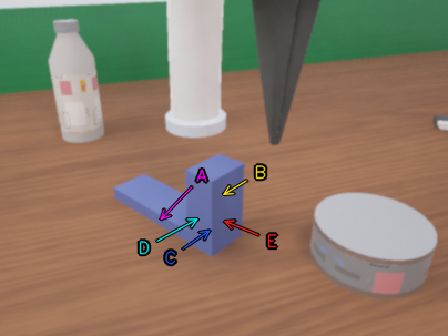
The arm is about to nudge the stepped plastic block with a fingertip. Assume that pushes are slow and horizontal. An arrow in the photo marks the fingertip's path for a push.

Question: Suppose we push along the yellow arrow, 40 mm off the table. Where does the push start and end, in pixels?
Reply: From [246, 180] to [224, 194]

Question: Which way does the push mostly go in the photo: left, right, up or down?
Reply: left

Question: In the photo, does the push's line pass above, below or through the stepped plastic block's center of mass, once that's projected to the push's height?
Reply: Below it

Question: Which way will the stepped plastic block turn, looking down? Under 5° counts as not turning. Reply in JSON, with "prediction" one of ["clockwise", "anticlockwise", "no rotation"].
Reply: {"prediction": "clockwise"}
